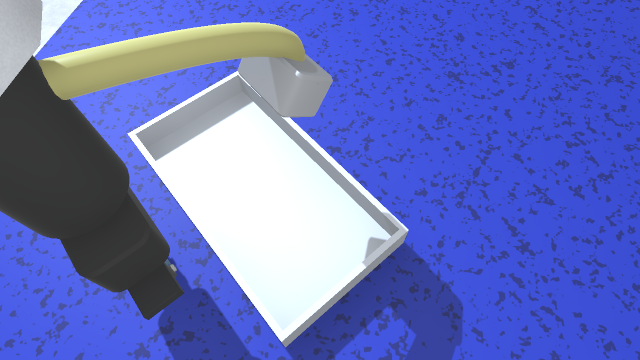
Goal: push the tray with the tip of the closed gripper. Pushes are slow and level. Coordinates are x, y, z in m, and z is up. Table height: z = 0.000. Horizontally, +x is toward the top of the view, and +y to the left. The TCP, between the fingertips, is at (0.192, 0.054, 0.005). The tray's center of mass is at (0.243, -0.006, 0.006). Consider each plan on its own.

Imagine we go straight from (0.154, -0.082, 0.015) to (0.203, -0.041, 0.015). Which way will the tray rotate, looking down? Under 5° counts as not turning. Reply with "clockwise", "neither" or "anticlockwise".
neither

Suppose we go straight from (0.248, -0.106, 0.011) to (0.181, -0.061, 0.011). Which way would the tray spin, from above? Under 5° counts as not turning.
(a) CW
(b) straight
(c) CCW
a

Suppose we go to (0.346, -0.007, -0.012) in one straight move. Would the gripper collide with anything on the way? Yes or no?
Yes
